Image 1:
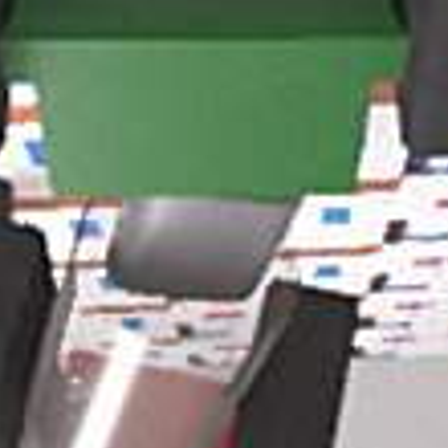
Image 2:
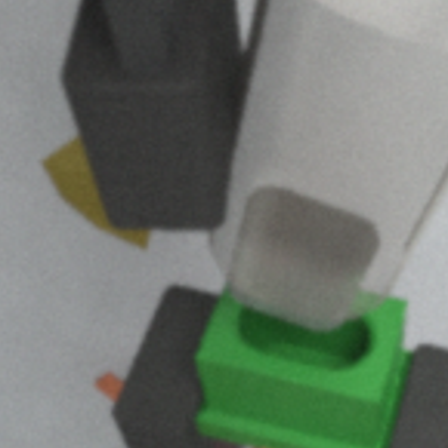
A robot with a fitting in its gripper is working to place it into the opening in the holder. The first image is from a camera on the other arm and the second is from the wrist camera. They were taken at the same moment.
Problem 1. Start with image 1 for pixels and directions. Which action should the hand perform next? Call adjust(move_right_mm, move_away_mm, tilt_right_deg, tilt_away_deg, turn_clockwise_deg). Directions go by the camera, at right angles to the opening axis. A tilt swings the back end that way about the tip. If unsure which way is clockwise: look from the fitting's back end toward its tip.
adjust(-2.0, 0.0, 13, 1, -1)
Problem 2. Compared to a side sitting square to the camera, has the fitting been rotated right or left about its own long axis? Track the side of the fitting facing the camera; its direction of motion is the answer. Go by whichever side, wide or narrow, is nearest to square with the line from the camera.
Right
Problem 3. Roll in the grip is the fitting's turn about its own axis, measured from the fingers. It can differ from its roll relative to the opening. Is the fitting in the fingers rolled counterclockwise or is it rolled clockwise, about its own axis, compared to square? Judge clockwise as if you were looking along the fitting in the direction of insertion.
Clockwise
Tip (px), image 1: (226, 170)
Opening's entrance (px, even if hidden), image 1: (203, 122)
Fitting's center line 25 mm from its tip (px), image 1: (169, 300)
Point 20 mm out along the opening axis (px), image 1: (204, 241)
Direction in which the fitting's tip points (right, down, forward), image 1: [0.22, -0.59, -0.78]
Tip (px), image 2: (286, 295)
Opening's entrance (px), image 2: (303, 326)
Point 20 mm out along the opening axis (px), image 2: (297, 245)
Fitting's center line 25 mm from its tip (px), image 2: (324, 195)
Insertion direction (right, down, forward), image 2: [-0.03, 0.61, 0.79]
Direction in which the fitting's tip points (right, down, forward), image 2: [-0.24, 0.55, 0.80]
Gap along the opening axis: 7.3 mm
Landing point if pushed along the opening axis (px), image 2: (288, 323)
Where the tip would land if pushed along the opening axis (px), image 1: (227, 122)
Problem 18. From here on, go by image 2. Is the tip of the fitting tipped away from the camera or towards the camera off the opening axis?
Away
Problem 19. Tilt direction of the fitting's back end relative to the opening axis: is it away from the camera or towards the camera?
Towards
